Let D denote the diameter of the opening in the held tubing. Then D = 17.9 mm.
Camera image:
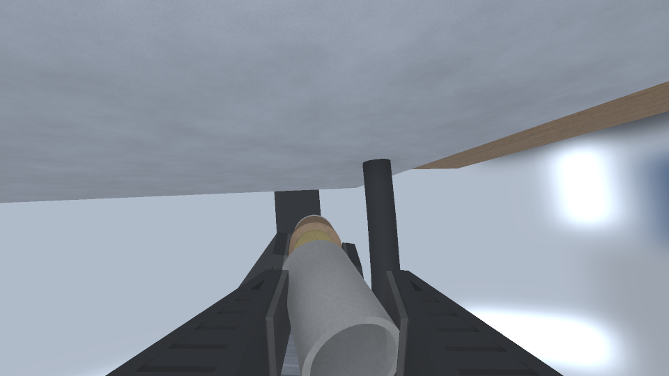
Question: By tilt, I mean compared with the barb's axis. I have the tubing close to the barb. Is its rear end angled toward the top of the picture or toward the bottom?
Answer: Bottom
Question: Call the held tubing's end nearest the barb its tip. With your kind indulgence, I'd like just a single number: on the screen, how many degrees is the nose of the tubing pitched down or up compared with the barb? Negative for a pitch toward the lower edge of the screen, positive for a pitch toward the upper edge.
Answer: +16.4°
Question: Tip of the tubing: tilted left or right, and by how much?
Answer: Left by 12.3°
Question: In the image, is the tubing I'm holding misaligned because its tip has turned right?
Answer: No
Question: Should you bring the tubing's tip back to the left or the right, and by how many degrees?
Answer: The right, 12.3°
